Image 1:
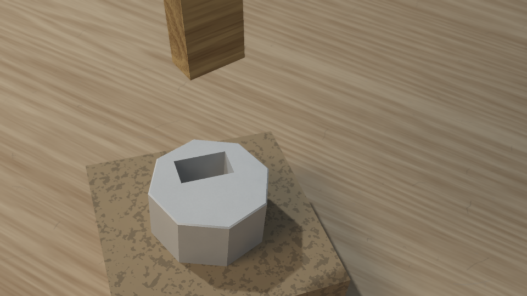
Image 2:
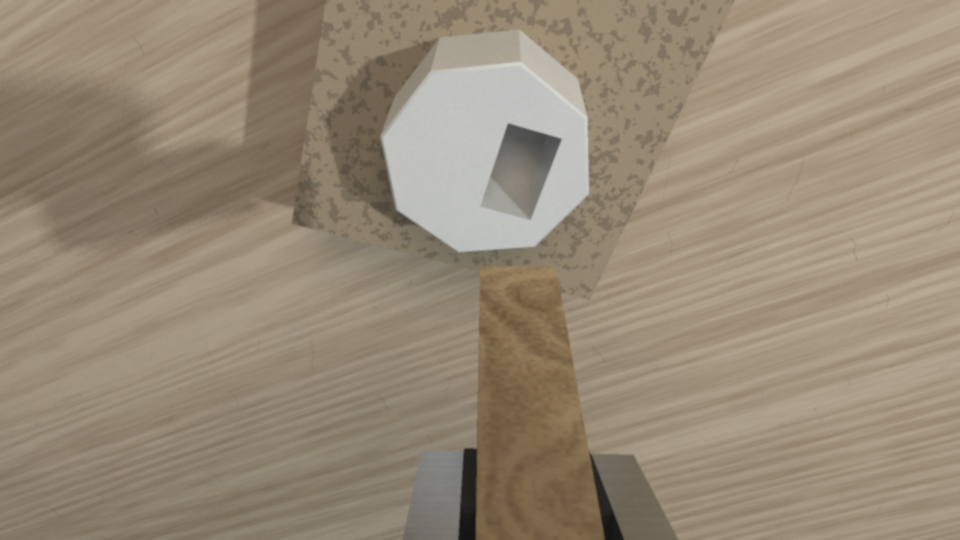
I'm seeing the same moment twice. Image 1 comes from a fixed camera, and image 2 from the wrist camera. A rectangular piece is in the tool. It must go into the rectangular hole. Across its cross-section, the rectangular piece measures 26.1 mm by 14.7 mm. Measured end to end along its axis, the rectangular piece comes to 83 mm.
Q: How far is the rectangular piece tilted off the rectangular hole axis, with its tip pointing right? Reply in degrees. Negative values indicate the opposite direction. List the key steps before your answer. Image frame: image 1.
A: Tip at (208, 60)
20 mm back along its center line: (205, 19)
If it were straight, that would be at (209, 18)
The difference has a component of 4.5 px left
At about 2.58 px/mm, that's 4.5 / 2.58 = 1.7 mm
Its tail end leans asin(1.7 / 20) = 5° that way, so its tip points right
Answer: 5
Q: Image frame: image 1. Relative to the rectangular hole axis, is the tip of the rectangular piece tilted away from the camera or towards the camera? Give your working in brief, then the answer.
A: Tip at (208, 60)
20 mm back along its center line: (205, 19)
If it were straight, that would be at (209, 18)
The difference has a component of 0.8 px towards the camera
At about 1.38 px/mm, that's 0.8 / 1.38 = 0.6 mm
Its tail end leans asin(0.6 / 20) = 2° that way, so its tip points away from the camera
Answer: Away
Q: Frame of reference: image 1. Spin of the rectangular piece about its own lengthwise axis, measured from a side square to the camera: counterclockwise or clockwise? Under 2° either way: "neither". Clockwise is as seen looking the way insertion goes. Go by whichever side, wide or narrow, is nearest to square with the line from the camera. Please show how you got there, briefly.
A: Across its tip, its midline runs from (182, 71) to (234, 50)
Square to the camera, that would run from (178, 62) to (239, 58)
So it's rolled about 28° counterclockwise
Answer: Counterclockwise
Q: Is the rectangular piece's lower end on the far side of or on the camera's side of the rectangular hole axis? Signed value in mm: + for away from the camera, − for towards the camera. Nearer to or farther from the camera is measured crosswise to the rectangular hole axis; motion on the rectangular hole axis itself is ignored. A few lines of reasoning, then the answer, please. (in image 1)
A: Image 1: tip at (208, 60), rectangular hole at (203, 166)
Image 2: tip at (515, 321), rectangular hole at (519, 173)
Let g be the gap along the axis, d the offset away from image 1's camera, and s the offset to the right in image 1
s ≈ 1.5 mm
In image 1 it looks 44.1 mm out along the axis: 0.69 g + 0.72 d = 44.1
In image 2 it looks -1.9 mm across the axis (right is positive): 0.8 d - 0.59 s = -1.9
Solving: g = 65.2 mm, d = -1.3 mm
Answer: -1.3
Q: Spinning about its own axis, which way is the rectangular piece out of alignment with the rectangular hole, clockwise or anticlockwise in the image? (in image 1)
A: It's out anticlockwise.
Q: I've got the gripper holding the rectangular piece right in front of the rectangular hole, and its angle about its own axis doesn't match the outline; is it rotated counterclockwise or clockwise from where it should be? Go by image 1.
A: It's rotated 15° counterclockwise from where it should be.
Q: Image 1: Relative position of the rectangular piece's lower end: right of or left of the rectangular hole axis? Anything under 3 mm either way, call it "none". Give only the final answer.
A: none
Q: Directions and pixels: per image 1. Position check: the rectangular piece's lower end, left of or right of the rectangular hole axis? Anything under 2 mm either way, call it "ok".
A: ok
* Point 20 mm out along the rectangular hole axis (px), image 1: (204, 137)
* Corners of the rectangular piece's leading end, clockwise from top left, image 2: (482, 266), (553, 268), (545, 371), (480, 369)
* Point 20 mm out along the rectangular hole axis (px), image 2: (520, 209)
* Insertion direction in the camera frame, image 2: [0.03, -0.57, 0.82]
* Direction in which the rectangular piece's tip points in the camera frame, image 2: [0.01, -0.50, 0.87]
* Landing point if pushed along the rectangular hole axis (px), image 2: (512, 175)
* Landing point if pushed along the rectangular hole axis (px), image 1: (206, 168)
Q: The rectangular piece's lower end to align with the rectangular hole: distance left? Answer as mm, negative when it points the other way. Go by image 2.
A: -1.9
